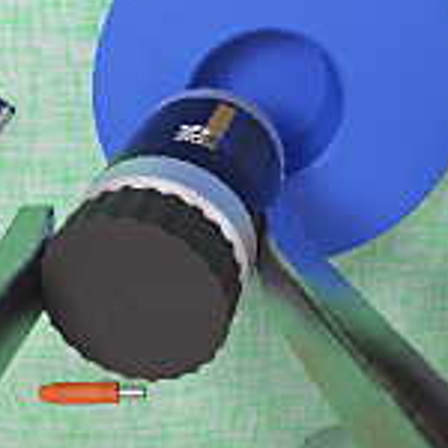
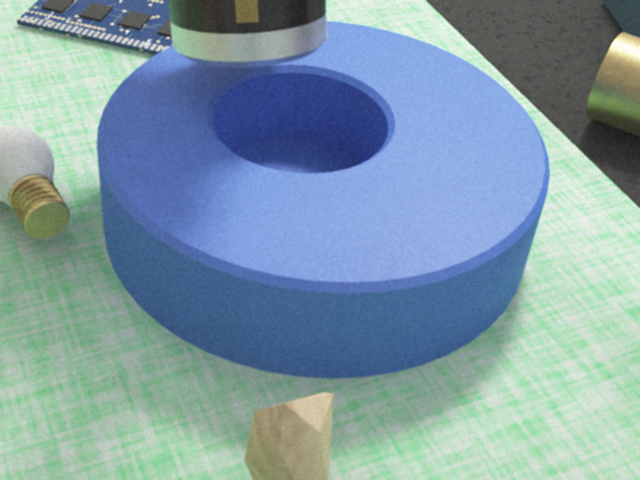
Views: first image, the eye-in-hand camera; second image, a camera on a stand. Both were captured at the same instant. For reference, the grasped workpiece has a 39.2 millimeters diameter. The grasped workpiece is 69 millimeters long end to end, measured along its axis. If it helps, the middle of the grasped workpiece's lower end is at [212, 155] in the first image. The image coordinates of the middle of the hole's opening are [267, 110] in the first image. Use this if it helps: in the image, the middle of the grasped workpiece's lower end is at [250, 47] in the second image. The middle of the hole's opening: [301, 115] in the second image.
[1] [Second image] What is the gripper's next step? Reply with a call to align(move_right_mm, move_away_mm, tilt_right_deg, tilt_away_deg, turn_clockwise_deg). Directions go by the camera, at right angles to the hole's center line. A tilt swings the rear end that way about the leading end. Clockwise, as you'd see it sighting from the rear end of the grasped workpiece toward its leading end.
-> align(13.9, -11.6, 6, -15, 0)
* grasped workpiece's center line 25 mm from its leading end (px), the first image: [189, 197]
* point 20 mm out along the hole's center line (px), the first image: [278, 137]
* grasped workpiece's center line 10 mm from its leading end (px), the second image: [248, 8]
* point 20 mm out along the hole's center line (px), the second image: [306, 46]
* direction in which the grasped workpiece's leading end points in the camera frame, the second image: [0.04, 0.90, 0.44]
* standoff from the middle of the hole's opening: 12 mm
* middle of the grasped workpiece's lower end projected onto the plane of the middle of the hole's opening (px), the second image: [249, 86]
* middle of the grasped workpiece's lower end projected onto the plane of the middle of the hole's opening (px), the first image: [209, 138]
